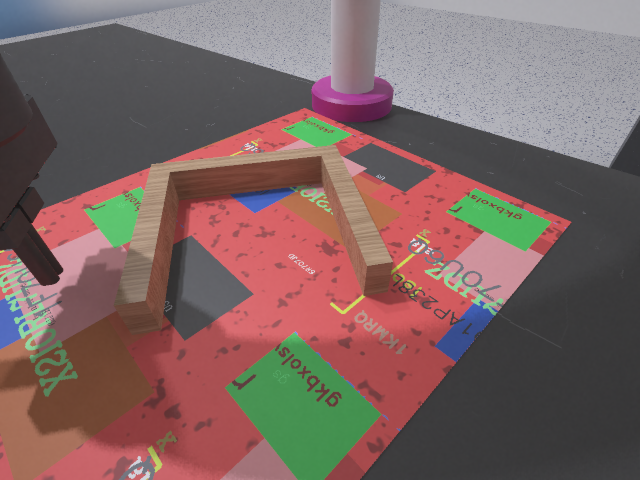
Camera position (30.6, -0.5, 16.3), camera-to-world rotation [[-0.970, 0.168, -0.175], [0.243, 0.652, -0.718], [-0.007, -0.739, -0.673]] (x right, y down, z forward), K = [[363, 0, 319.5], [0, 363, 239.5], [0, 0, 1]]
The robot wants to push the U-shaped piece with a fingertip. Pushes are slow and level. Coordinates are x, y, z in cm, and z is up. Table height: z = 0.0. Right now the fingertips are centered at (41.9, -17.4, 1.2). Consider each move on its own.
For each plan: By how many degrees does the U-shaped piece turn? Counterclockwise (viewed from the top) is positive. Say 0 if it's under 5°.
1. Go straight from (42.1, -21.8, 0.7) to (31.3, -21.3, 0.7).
0
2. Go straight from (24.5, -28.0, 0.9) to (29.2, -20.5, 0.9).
-15
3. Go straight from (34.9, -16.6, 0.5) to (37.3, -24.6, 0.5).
-23
